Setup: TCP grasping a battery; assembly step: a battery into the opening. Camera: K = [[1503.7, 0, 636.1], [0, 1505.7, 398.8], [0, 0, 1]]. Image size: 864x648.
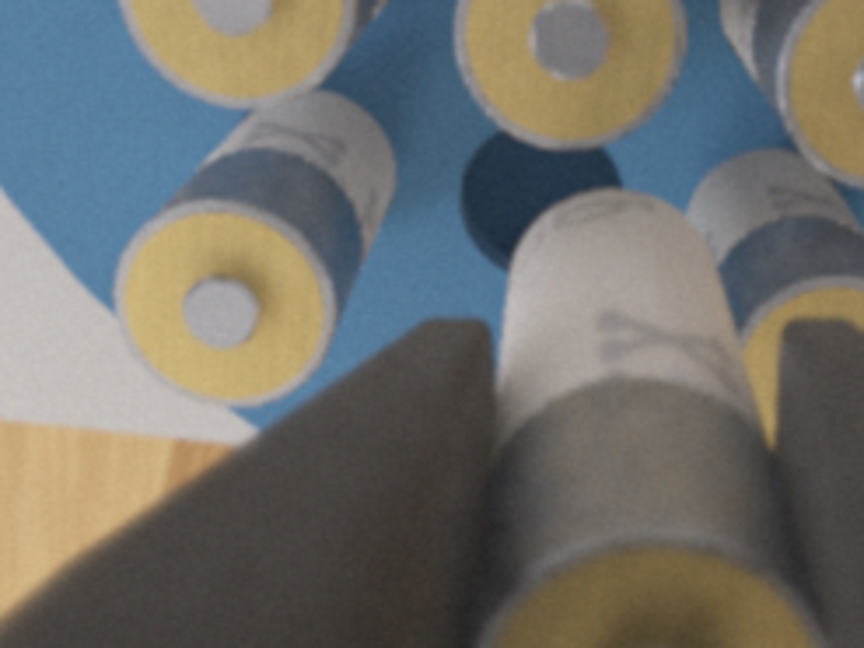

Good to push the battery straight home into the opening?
No. Shift the battery 5 mm left and 2 mm down in the image. Then push it straight in.
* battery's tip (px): (613, 289)
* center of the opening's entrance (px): (542, 201)
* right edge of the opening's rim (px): (624, 200)
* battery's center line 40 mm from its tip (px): (639, 572)
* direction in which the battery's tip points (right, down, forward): [-0.04, -0.38, 0.92]
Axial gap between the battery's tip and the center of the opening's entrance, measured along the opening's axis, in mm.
Unclear when looking along the axis: probably 29 to 44 mm. A side view would settle it.
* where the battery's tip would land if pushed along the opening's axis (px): (603, 174)
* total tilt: 0.0°
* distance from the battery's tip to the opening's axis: 6 mm
